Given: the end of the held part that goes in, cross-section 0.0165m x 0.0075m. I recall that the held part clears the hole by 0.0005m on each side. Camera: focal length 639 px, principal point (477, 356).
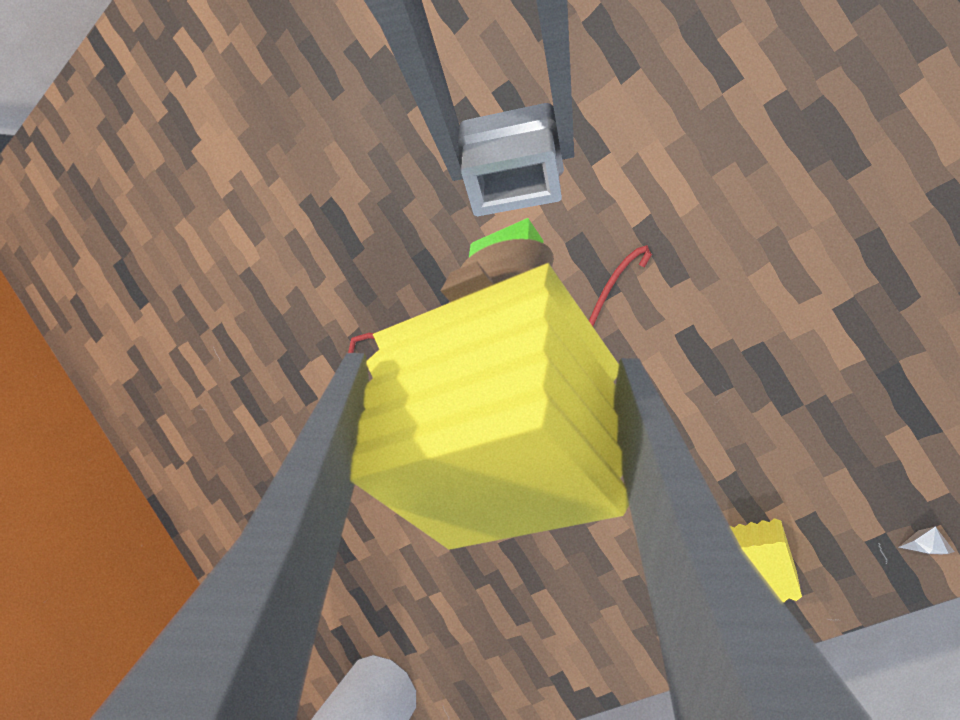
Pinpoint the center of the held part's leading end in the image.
(506, 240)
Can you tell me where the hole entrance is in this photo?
(512, 185)
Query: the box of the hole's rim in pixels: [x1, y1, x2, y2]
[476, 165, 547, 204]
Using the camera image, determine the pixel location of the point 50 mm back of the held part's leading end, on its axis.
(494, 402)
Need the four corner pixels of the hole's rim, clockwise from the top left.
(476, 177), (542, 165), (547, 192), (483, 204)
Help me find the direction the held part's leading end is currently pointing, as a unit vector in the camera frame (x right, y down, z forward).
[0.08, -0.76, 0.64]
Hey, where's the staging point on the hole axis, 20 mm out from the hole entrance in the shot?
(513, 232)
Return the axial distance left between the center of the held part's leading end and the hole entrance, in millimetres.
21.1 mm
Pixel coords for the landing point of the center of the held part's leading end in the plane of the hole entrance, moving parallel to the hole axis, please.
(506, 190)
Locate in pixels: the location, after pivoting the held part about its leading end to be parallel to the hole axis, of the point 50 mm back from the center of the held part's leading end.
(509, 401)
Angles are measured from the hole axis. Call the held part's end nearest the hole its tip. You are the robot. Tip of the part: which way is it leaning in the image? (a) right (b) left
a
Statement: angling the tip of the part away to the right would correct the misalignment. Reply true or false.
false
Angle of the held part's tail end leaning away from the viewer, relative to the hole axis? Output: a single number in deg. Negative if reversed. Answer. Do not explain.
0
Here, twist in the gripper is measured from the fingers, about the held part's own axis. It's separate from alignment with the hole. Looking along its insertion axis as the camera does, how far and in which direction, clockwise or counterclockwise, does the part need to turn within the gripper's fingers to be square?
It needs to turn 32° clockwise in the fingers.
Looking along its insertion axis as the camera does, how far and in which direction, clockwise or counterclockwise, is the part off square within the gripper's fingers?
It's 32° counterclockwise off square in the fingers.
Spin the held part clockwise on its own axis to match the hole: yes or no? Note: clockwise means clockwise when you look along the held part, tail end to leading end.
yes
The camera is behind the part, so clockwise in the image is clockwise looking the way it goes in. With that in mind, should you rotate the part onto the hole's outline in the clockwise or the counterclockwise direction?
Rotate it in the clockwise direction.
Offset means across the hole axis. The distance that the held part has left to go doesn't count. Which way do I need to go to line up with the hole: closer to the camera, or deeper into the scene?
Closer to the camera.
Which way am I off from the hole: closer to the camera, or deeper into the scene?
Deeper into the scene.
